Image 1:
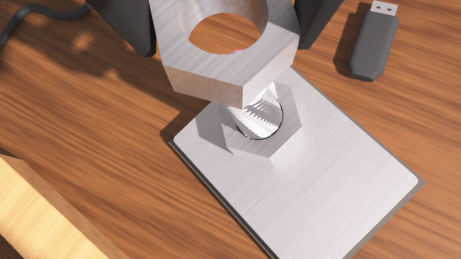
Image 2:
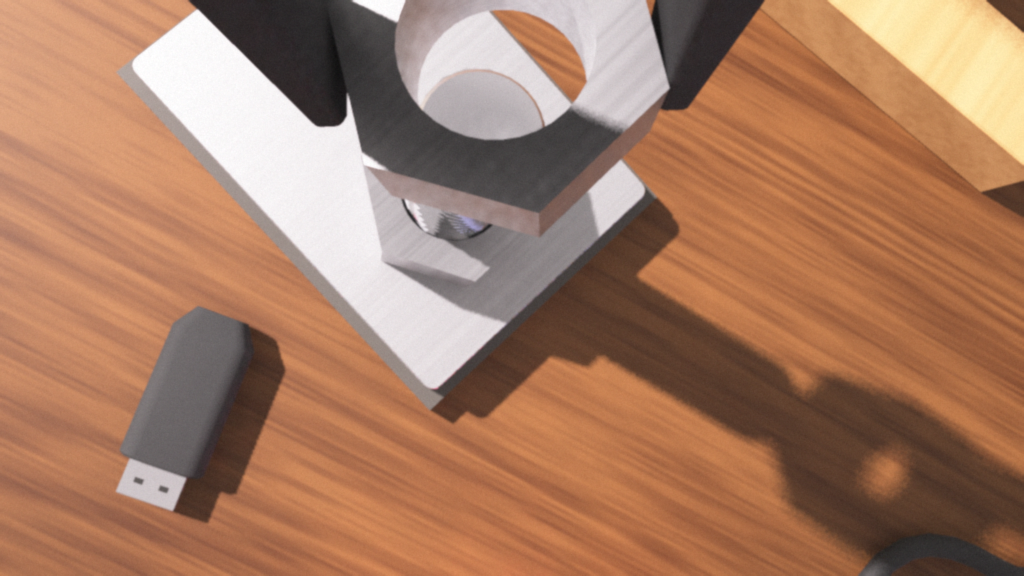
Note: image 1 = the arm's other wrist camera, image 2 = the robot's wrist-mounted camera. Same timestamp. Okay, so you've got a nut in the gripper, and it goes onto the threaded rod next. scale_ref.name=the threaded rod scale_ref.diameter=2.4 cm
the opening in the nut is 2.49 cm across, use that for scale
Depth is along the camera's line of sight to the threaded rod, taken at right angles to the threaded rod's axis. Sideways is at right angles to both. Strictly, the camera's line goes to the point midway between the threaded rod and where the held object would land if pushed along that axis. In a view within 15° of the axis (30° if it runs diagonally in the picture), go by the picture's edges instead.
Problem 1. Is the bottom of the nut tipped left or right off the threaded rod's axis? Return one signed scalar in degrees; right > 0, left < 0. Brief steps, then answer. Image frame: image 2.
Bottom at [502, 91]
20 mm back along its center line: [495, 42]
If it were straight, that would be at [526, 45]
The difference has a component of 29.1 px left
At about 8.14 px/mm, that's 29.1 / 8.14 = 3.6 mm
Its back end leans asin(3.6 / 20) = 10° that way, so its bottom points right
=> 10
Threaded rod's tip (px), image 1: [239, 76]
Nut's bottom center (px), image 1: [225, 46]
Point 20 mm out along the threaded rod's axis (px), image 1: [228, 52]
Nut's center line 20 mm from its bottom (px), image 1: [223, 13]
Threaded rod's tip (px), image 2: [481, 133]
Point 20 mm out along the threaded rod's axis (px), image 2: [497, 101]
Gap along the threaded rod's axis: 24.6 mm
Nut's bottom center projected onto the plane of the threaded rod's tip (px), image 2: [481, 132]
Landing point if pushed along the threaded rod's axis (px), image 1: [239, 76]
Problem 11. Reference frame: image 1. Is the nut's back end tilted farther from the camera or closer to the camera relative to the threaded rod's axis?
Closer
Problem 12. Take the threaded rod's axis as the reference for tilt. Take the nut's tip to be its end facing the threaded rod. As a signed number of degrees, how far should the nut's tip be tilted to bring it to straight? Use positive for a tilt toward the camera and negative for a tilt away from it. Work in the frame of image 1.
+5°
